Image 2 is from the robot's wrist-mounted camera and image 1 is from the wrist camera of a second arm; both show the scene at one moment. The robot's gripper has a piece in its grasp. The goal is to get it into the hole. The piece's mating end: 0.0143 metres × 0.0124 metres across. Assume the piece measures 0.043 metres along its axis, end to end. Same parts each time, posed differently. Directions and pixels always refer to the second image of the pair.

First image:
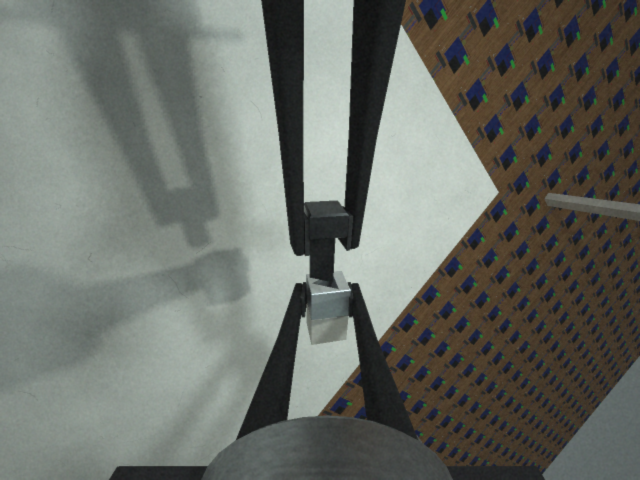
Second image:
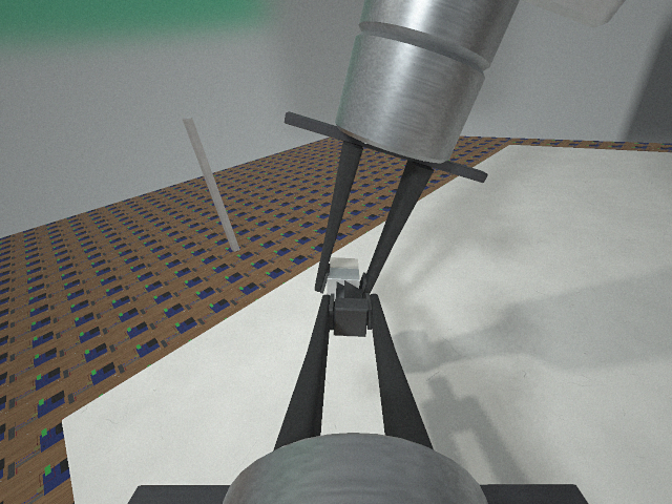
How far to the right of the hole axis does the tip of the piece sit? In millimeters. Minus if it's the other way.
5.1
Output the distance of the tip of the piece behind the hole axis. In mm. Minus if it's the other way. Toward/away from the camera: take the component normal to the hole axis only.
-7.9
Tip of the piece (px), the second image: (349, 289)
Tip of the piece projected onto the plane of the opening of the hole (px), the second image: (349, 282)
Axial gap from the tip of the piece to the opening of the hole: 10.5 mm

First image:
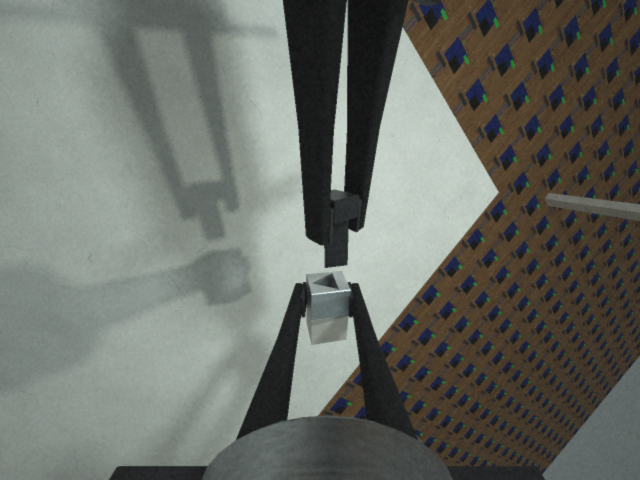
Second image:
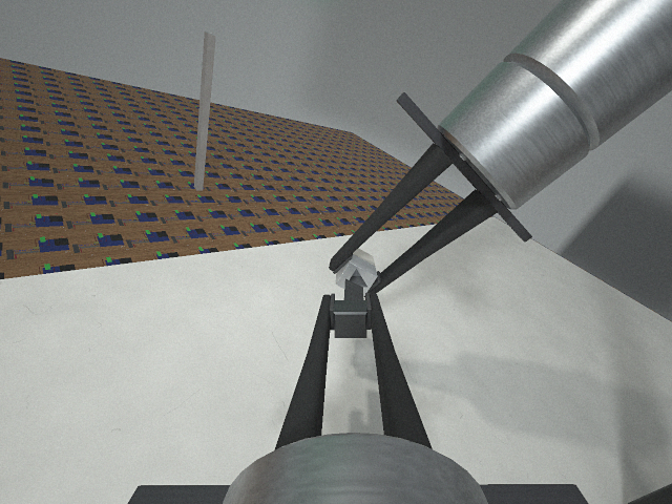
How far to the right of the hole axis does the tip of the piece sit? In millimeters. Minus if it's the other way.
-3.8
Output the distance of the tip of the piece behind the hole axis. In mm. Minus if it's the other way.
-1.5
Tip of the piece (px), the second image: (351, 287)
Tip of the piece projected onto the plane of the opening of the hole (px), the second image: (351, 279)
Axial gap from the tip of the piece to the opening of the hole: 12.5 mm

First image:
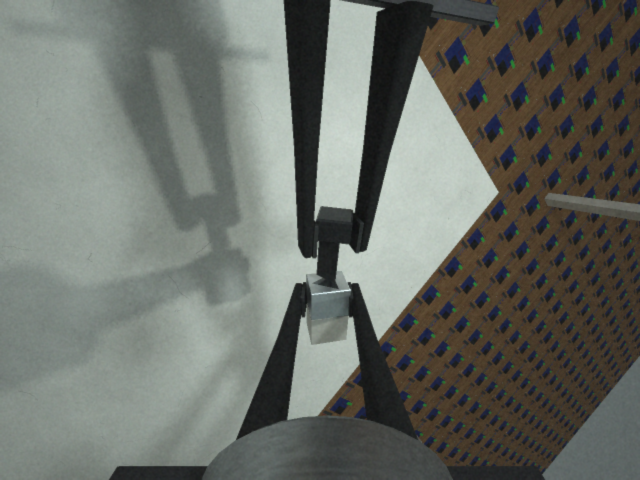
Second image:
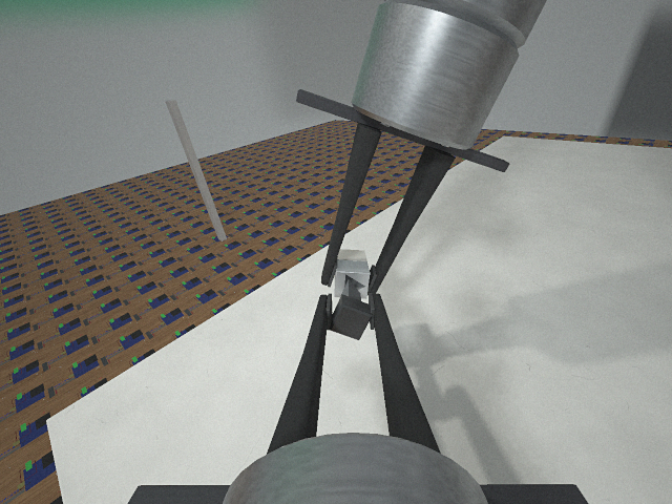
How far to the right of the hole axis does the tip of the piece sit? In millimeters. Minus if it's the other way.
-1.5
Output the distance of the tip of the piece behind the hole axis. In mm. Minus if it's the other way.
1.0
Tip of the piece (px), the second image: (350, 289)
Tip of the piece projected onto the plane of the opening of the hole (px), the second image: (349, 287)
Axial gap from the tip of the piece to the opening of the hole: 3.1 mm

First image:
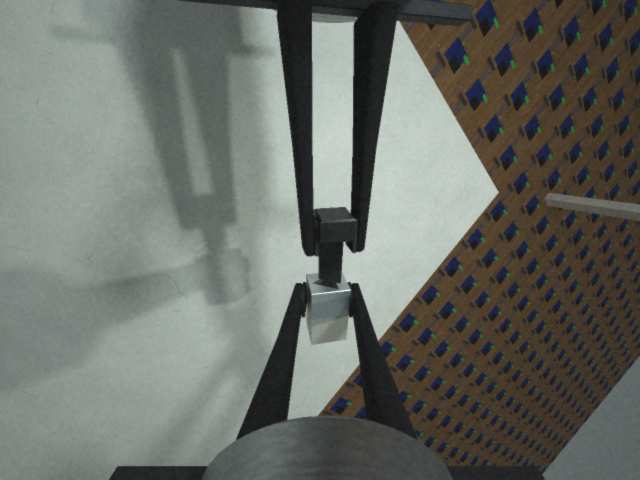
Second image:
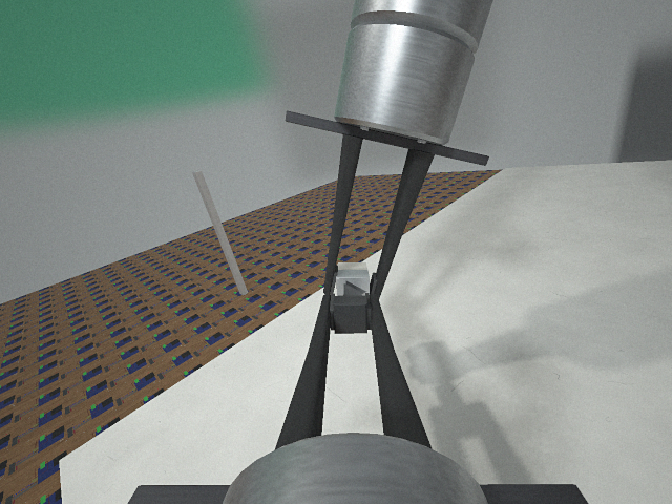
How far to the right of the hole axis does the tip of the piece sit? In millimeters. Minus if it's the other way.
-2.1
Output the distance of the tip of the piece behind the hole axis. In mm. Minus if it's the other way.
-0.8
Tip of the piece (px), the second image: (350, 292)
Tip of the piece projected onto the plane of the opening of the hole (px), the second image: (350, 290)
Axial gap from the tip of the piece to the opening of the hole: 3.5 mm

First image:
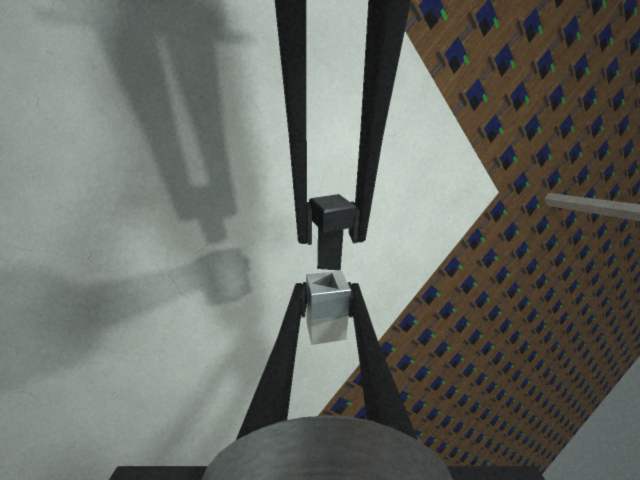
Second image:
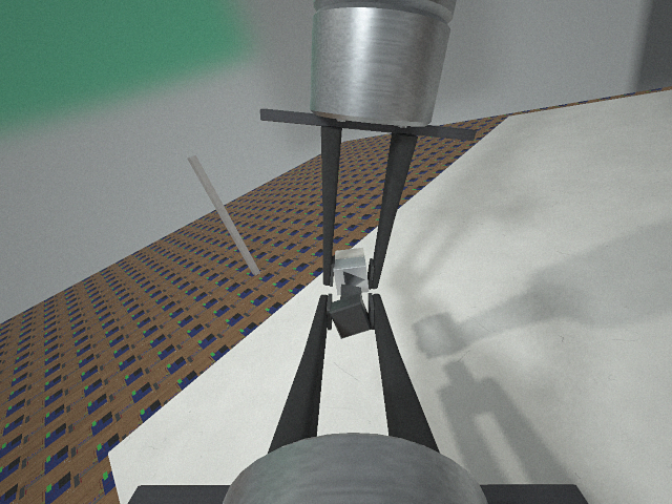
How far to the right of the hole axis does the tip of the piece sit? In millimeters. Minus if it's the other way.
-1.1
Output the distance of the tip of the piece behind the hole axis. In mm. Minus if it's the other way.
3.2
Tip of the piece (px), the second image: (350, 290)
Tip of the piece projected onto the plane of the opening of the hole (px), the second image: (350, 285)
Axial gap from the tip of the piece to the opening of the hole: 9.7 mm
